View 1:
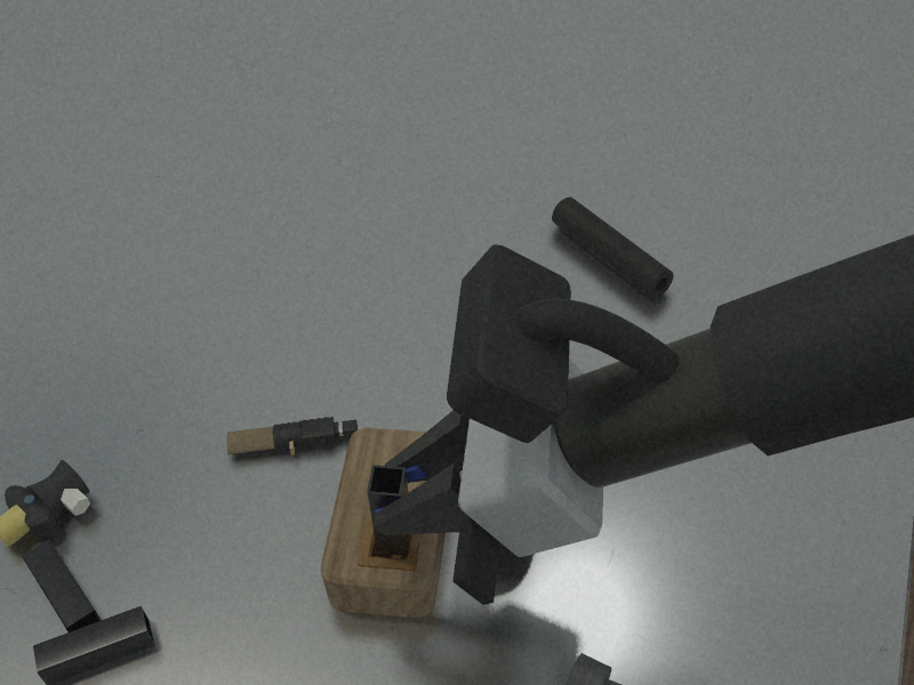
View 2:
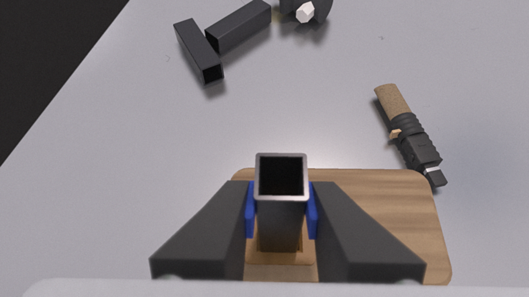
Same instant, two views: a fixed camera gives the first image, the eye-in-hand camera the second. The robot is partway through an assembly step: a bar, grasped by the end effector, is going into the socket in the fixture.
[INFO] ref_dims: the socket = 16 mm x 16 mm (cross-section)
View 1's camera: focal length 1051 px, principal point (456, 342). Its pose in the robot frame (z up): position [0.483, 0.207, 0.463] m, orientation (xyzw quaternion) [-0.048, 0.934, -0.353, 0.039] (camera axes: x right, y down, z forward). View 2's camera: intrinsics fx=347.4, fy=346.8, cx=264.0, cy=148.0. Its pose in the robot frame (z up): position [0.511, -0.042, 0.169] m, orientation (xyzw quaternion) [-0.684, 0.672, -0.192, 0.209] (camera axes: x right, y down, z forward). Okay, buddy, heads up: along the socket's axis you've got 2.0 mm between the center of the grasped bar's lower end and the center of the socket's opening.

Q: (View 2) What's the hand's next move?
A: Move the bar 2.4 mm farther from the camera. Then push it straight in.
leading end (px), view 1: (394, 540)
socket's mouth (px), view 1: (390, 541)
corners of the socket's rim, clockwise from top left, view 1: (376, 525), (409, 528), (404, 557), (371, 554)
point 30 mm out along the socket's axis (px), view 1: (384, 506)
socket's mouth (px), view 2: (279, 229)
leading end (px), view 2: (278, 233)
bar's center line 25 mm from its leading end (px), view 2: (279, 210)
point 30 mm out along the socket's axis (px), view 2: (281, 199)
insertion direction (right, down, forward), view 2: [0.02, 0.54, 0.84]
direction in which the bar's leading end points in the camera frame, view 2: [0.02, 0.54, 0.84]
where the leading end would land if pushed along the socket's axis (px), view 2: (278, 235)
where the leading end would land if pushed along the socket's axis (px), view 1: (395, 542)
